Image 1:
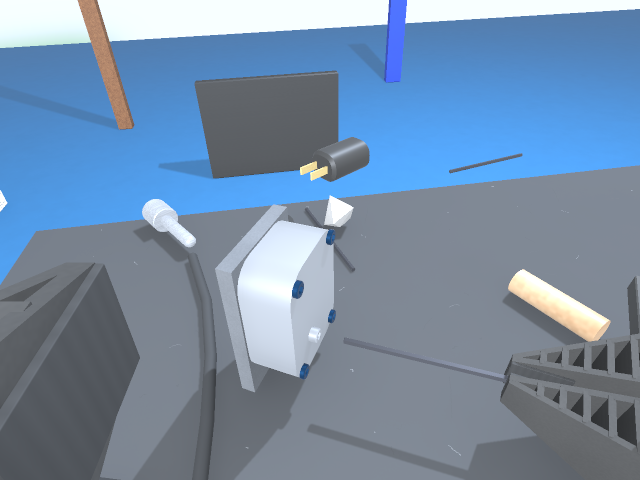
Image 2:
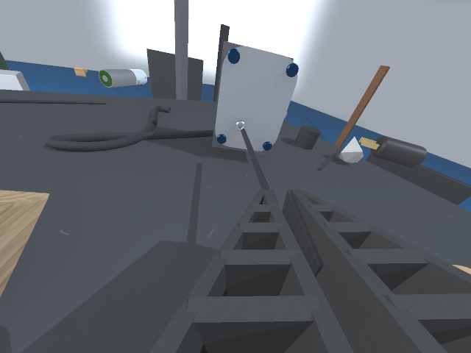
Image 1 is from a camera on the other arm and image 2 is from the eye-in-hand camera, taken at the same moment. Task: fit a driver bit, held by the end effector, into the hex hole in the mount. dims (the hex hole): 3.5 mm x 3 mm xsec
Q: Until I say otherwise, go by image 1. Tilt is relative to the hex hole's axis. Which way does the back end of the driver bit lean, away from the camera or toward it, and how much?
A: Away from the camera, 2 degrees.
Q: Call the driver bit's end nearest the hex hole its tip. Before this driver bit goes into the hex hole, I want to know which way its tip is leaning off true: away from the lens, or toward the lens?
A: Toward the lens
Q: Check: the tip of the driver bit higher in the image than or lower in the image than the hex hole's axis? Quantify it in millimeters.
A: 1.1 mm higher
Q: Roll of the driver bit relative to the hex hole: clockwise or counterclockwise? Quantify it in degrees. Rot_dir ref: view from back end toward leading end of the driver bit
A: Can't tell exactly from this view: probably between 3° counterclockwise and 54° counterclockwise. I'd look again from closer, or from another side.
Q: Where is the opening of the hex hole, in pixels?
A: (319, 335)
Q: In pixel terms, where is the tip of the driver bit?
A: (344, 340)
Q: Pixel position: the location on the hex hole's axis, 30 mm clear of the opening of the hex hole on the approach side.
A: (388, 355)
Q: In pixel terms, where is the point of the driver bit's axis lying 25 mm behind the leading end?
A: (404, 354)
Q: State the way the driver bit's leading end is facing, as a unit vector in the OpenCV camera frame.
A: [-0.95, -0.17, 0.27]
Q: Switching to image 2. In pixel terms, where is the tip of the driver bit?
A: (243, 130)
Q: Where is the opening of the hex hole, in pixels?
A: (240, 126)
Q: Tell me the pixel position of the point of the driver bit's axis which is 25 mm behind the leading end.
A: (250, 149)
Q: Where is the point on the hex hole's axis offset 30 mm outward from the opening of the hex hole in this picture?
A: (245, 146)
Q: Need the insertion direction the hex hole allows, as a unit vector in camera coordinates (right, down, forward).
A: [-0.06, -0.60, 0.80]
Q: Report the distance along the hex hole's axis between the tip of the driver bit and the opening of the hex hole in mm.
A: 11.1 mm
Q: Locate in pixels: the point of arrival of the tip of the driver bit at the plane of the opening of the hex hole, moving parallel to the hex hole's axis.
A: (241, 124)
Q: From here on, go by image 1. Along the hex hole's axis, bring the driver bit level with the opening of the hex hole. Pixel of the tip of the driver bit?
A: (319, 333)
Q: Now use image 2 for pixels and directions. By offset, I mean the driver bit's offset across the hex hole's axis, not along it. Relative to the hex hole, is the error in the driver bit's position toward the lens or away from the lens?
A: Toward the lens
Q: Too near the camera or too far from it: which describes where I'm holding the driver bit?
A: Too near the camera.
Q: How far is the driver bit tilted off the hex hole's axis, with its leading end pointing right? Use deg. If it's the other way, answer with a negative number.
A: -3
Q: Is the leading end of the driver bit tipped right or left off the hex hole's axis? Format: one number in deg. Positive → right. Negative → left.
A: -3
